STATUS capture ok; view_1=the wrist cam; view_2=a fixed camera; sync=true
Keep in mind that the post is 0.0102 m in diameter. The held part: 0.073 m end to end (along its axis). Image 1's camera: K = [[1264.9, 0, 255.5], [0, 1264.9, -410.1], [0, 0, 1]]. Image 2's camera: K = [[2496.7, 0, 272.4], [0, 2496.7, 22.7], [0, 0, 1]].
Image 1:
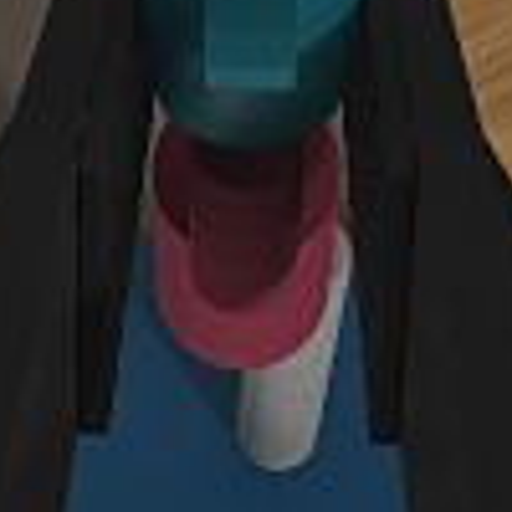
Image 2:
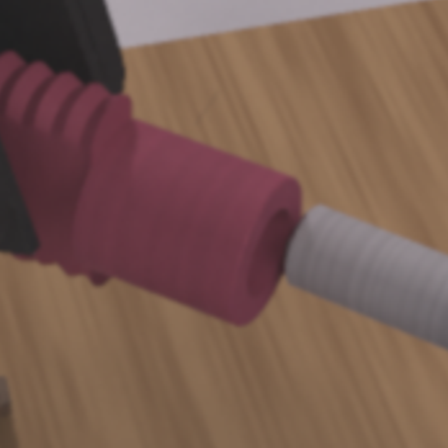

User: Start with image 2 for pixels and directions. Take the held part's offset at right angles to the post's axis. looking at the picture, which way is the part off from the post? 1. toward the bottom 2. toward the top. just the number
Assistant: 1
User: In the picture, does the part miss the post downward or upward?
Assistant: It misses downward in the picture.
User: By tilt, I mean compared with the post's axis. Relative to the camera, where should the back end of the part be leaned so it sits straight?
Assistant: Away from the camera
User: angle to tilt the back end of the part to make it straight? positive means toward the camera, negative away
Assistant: -3°
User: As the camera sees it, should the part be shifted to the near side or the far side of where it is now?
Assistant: the far side
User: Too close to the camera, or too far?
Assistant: Too close.
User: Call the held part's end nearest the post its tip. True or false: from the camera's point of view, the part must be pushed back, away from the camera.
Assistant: True
